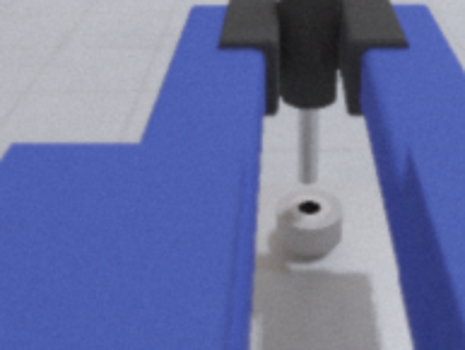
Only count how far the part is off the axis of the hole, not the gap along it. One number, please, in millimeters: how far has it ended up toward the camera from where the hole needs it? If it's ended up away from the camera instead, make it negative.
-2 mm

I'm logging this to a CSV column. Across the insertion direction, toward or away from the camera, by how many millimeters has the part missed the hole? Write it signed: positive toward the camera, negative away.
-2
